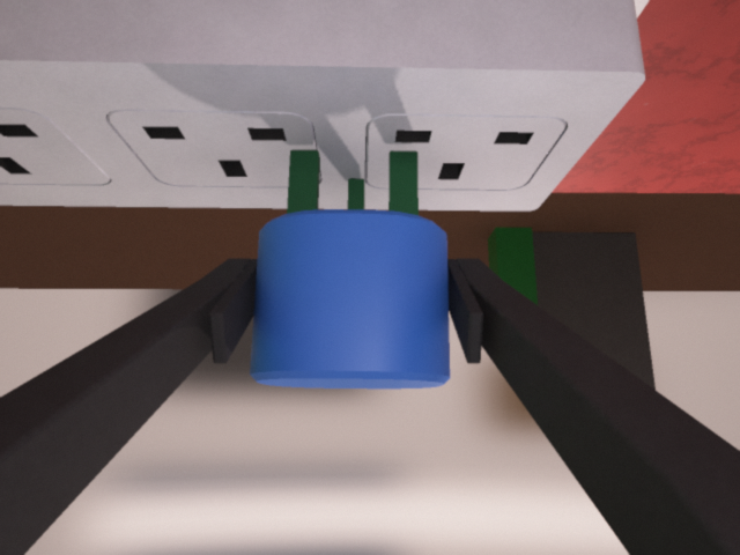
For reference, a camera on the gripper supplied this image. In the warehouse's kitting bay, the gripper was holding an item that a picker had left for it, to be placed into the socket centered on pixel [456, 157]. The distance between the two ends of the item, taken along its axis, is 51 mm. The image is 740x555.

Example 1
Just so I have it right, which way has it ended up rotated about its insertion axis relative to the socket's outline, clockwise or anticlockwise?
Anticlockwise
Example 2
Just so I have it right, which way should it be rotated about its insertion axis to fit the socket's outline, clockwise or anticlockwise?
Clockwise
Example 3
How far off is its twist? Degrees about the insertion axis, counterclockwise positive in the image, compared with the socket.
+1.7
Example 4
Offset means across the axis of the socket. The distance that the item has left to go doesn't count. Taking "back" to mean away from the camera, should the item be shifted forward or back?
forward
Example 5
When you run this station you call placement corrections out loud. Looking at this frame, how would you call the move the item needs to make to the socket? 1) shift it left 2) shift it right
2
